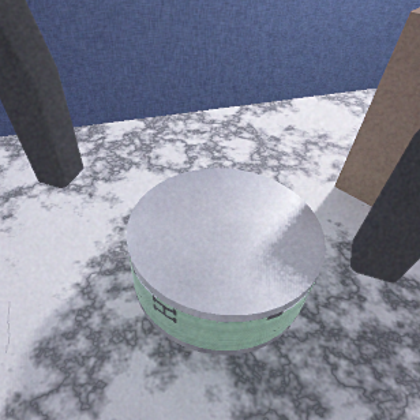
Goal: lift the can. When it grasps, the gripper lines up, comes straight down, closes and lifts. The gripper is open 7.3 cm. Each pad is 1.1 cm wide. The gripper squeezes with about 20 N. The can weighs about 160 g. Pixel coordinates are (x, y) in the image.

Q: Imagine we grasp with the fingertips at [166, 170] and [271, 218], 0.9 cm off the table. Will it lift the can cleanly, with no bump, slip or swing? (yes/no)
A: no
